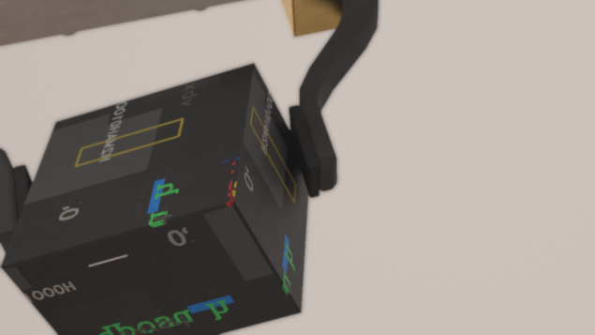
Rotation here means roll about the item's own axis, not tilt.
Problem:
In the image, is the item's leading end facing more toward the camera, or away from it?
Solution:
toward
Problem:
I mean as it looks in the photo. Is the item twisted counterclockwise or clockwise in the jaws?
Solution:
counterclockwise
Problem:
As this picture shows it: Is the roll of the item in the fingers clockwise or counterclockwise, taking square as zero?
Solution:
counterclockwise
